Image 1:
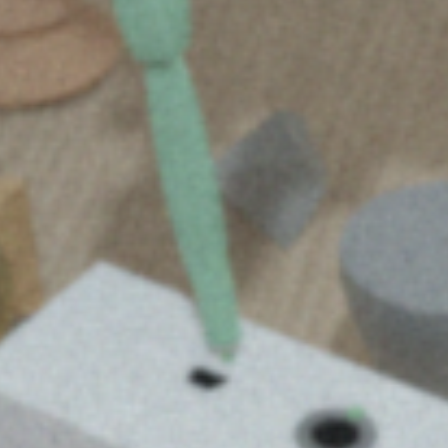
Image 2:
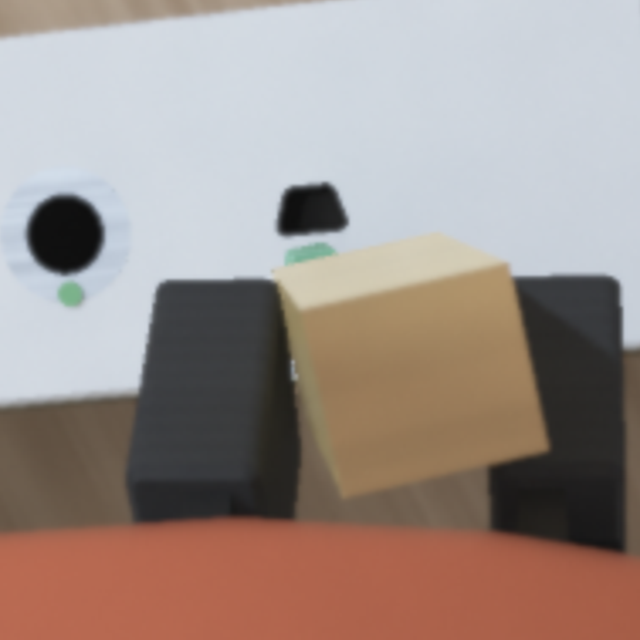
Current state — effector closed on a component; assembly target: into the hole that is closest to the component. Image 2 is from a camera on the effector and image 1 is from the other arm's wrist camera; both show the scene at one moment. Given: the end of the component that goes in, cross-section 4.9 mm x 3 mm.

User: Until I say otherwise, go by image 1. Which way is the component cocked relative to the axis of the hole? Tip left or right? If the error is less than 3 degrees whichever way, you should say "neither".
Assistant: Right
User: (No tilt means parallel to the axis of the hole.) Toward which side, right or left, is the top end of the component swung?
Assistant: left
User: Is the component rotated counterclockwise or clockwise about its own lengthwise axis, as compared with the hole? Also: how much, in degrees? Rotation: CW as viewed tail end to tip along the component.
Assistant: Counterclockwise, 7 degrees
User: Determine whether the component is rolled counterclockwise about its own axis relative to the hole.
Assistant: Yes
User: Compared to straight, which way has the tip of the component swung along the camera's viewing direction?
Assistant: Toward the camera
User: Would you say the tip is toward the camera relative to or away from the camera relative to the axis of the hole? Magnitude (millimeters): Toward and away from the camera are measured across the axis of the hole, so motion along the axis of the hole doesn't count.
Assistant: Away, 3.6 mm
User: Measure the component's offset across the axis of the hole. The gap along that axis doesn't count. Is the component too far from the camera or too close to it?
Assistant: Too far from the camera, by 3.6 mm.
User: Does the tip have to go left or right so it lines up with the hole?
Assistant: Left
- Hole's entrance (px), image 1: (205, 379)
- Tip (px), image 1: (223, 341)
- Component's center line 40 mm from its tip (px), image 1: (160, 45)
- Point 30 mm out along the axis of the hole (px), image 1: (193, 187)
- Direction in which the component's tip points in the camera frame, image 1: [0.19, 0.87, 0.46]
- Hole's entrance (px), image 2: (310, 209)
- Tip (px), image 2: (309, 264)
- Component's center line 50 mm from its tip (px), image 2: (364, 319)
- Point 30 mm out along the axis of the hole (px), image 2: (212, 185)
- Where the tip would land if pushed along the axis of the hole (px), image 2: (318, 265)
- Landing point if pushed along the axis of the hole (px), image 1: (223, 360)
